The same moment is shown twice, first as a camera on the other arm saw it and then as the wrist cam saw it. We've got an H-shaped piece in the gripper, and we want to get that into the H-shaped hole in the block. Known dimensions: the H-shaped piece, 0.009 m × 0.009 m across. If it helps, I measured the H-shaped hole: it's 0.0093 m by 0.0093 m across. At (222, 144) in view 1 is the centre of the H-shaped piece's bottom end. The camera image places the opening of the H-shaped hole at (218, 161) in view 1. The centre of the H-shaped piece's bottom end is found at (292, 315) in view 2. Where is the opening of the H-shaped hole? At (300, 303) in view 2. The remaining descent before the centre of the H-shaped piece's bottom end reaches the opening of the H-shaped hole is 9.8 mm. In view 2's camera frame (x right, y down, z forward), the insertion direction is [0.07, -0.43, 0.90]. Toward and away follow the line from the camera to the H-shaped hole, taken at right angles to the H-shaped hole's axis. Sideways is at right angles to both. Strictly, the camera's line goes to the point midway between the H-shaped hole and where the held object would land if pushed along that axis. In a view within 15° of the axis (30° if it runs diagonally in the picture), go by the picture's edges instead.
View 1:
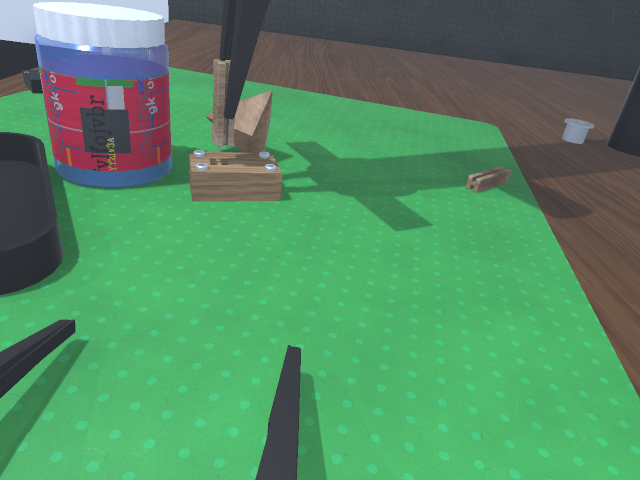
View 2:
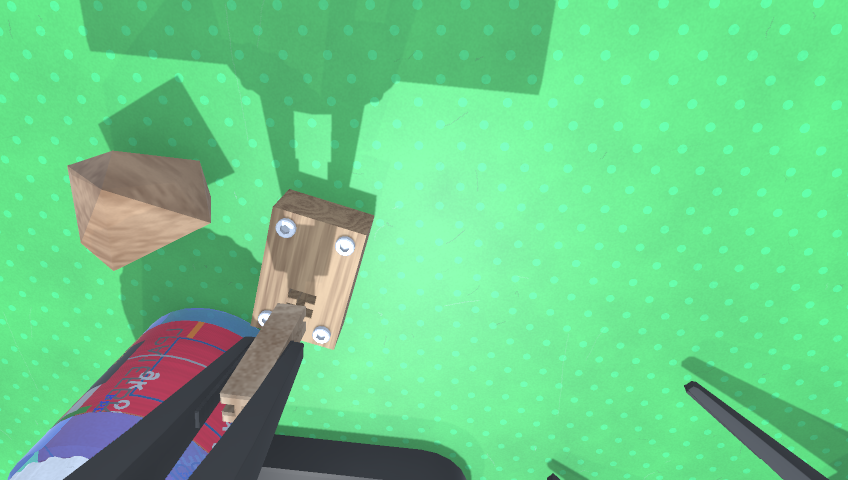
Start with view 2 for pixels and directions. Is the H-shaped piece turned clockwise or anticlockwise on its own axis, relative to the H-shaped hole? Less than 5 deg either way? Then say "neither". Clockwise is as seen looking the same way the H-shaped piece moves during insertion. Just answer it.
Anticlockwise
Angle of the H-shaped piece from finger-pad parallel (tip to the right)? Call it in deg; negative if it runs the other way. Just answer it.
0
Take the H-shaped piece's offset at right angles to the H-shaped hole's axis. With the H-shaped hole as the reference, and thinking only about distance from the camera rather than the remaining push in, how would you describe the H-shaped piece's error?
Closer to the camera than the target
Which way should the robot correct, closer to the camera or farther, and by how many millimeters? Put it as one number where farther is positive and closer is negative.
+1.8 mm
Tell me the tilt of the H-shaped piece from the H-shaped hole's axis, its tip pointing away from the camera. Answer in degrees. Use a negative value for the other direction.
0
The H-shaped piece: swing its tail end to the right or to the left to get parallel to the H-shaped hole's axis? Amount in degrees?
1 deg right
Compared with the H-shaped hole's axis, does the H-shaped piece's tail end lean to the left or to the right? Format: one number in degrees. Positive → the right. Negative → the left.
-1
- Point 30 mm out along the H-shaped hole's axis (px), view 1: (219, 106)
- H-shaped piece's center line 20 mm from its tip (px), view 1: (224, 106)
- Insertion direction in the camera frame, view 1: [-0.13, 0.86, 0.49]
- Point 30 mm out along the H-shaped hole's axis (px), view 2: (269, 360)
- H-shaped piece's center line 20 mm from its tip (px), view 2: (270, 354)
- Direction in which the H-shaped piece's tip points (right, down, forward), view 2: [0.08, -0.42, 0.91]
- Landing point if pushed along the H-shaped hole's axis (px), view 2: (301, 299)
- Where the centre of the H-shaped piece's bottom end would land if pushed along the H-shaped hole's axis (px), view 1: (222, 161)
